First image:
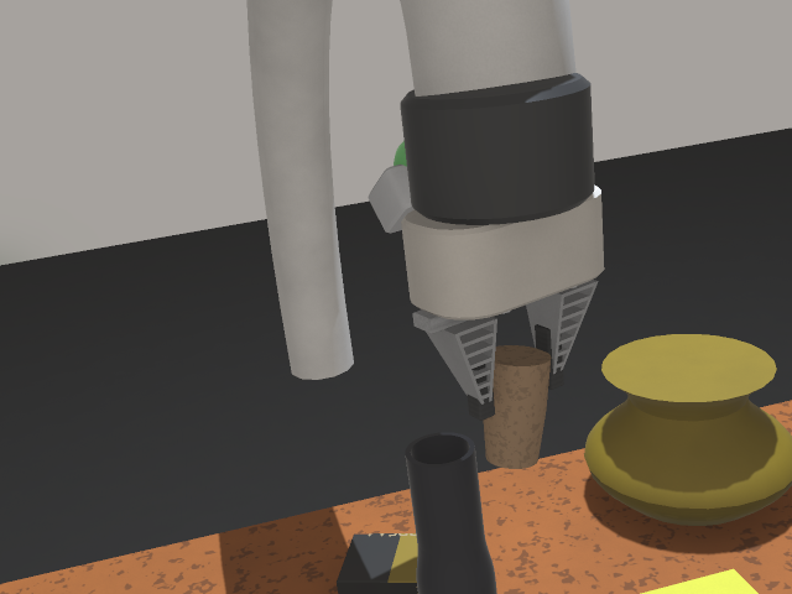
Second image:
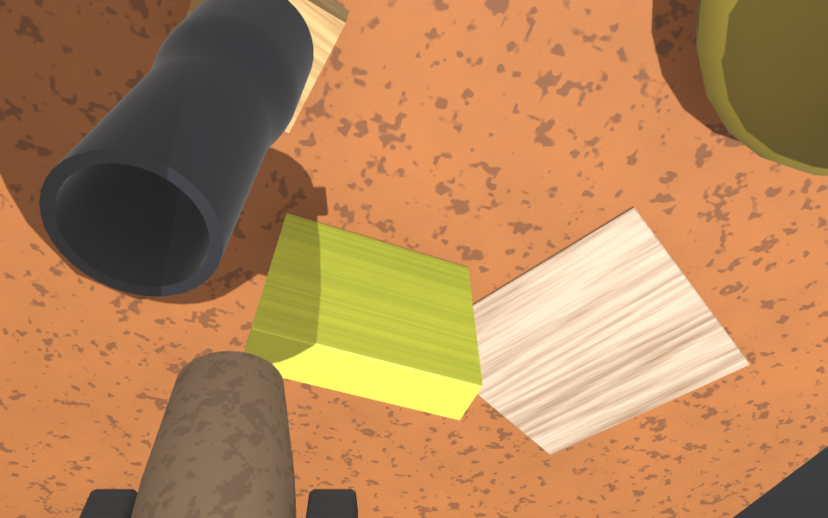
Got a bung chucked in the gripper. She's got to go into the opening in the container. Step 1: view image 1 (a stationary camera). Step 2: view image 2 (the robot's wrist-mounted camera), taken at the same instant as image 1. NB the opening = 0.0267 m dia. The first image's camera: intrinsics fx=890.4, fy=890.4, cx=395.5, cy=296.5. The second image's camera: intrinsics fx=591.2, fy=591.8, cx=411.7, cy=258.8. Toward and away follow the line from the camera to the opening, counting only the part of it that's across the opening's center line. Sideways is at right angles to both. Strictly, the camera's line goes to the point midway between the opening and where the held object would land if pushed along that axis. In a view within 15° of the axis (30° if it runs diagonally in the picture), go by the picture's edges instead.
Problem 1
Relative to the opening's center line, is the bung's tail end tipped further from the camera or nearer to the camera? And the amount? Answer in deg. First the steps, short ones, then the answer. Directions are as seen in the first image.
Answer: If it were straight, the bung would be seen about 60° from end-on
It's seen about 66° from end-on
Its tail end leans 66 - 60 = 6° further from the camera, so its leading end points nearer to the camera
Answer: Further, 6°
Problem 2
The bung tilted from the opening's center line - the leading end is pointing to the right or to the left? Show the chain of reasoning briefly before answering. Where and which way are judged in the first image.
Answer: Leading end at [511, 457]
30 mm back along its center line: [514, 390]
If it were straight, that would be at [505, 393]
The difference has a component of 9.6 px to the right
At about 2.44 px/mm, that's 9.6 / 2.44 = 3.9 mm
Its tail end leans asin(3.9 / 30) = 7° that way, so its leading end points to the left
Answer: Left
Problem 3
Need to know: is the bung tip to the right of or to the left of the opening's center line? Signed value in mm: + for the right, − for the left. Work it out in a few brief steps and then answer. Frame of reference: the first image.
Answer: Leading end at [511, 457], opening at [439, 449]
Gap along the axis ≈ 5.2 mm
Pushed straight in, it lands at [513, 468]
Its miss has a component of 70.5 px to the right
Scale that way ≈ 2.3 px/mm
Offset = 70.5 / 2.3 = 30.7 mm
Answer: +30.7
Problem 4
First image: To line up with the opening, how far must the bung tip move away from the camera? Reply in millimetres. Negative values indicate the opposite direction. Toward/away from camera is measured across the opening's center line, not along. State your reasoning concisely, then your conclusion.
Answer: The first image: leading end at [511, 457], opening at [439, 449]
The second image: leading end at [230, 387], opening at [133, 229]
Let g be the gap along the axis, d the offset away from the first image's camera, and s the offset to the right in the first image
s ≈ 30.7 mm
In the first image it looks -7.2 mm out along the axis: 0.88 g + 0.48 d - 0.02 s = -7.2
In the second image it looks 18.8 mm out along the axis: 0.67 g - 0.74 d - 0.06 s = 18.8
Solving: g = 5.2 mm, d = -23.2 mm
Answer: +23.2
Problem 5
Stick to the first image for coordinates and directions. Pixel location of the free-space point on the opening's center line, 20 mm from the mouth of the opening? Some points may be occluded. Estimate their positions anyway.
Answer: [434, 409]
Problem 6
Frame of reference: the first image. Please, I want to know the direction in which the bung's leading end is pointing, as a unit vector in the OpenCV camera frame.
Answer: [-0.01, 0.97, 0.24]
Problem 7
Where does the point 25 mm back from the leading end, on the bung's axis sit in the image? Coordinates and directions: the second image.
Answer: [218, 497]
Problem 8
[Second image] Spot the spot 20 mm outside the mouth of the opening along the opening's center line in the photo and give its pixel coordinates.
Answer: [84, 304]
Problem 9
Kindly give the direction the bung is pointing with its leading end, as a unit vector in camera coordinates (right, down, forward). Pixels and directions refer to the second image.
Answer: [-0.16, -0.60, 0.78]
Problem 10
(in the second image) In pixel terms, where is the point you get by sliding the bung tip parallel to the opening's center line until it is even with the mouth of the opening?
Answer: [236, 369]
